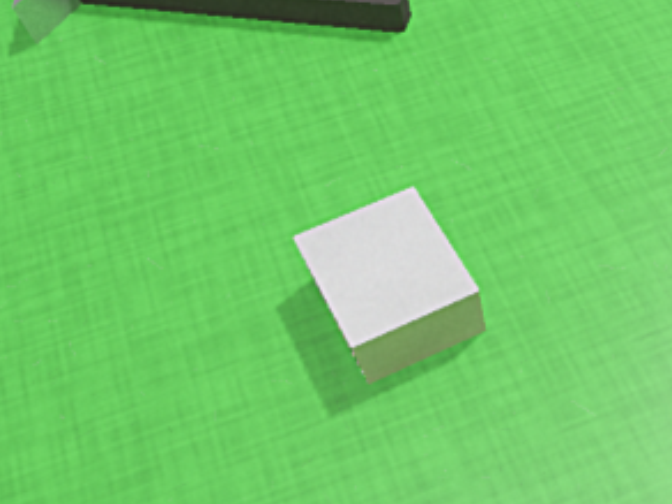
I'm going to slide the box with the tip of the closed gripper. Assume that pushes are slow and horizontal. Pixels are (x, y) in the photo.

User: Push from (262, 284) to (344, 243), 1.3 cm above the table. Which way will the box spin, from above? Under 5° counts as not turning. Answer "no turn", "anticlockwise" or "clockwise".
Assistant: clockwise

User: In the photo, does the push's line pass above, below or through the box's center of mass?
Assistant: Above it

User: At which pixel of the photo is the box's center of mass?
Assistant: (391, 284)
